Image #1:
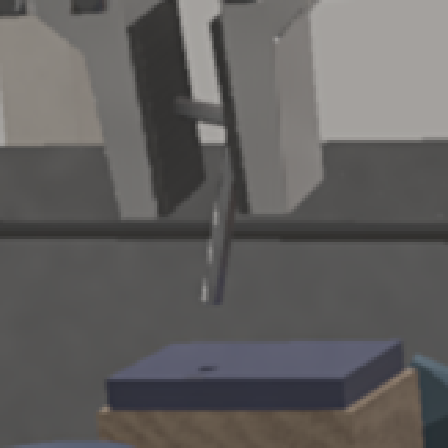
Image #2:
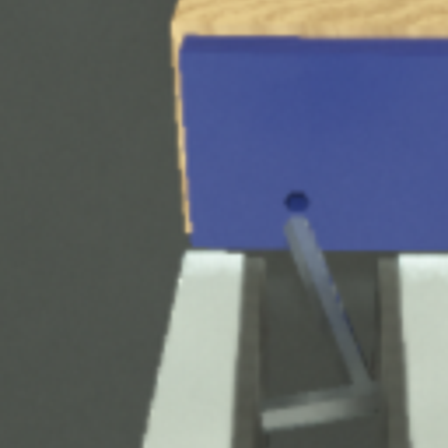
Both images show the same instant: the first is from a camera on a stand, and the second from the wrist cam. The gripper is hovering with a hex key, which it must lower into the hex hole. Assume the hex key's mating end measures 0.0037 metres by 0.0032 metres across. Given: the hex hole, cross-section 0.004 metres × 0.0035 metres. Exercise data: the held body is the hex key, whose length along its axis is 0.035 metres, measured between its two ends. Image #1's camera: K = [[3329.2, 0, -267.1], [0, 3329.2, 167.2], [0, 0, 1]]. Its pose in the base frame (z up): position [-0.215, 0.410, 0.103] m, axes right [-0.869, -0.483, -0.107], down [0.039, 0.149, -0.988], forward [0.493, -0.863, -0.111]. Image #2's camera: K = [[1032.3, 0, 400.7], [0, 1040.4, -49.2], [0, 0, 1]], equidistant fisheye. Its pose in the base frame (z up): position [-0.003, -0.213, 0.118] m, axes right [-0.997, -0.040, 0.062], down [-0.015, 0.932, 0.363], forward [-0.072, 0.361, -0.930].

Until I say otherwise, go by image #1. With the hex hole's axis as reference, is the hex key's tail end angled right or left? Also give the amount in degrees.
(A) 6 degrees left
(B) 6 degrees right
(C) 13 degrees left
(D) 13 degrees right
D

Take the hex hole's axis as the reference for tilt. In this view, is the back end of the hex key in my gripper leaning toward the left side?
No

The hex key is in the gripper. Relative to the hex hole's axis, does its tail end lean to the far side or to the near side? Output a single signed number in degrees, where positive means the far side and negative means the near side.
-6

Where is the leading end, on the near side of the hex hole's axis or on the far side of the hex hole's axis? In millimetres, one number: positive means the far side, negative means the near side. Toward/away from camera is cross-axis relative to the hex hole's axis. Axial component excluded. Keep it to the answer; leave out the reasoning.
3.6

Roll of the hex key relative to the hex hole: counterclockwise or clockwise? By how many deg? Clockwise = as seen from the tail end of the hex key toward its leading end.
Unclear from this view: somewhere between 28 degrees clockwise and 10 degrees counterclockwise. I'd look again from closer, or from another side.

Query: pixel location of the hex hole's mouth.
(208, 368)

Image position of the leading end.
(212, 302)

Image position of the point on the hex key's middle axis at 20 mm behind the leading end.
(228, 192)

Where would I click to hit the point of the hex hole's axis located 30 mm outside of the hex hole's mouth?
(192, 198)

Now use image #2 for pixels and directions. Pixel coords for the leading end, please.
(296, 225)

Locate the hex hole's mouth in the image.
(297, 202)

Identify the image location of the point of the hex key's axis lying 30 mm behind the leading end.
(357, 380)

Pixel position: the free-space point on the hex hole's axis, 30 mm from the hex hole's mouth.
(291, 344)

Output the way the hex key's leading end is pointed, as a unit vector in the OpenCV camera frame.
[-0.30, -0.36, 0.88]

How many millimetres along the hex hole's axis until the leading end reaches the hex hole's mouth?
11.0 mm

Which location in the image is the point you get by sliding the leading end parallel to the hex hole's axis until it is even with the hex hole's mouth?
(298, 179)

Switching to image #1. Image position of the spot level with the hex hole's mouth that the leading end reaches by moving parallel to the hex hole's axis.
(217, 364)

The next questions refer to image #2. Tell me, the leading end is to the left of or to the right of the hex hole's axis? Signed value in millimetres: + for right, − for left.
0.0

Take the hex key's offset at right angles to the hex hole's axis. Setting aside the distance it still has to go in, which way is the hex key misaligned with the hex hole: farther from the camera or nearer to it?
Nearer

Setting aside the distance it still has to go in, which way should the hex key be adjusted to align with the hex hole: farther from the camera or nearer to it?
Farther
